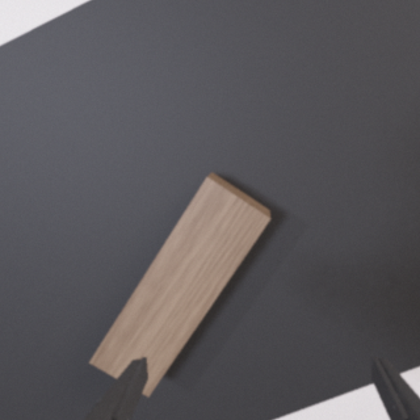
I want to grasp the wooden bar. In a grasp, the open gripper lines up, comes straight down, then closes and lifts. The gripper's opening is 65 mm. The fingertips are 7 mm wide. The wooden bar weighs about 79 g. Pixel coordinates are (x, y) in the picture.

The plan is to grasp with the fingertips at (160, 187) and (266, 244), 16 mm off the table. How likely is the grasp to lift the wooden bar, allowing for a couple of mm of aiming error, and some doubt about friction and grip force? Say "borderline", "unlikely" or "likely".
likely
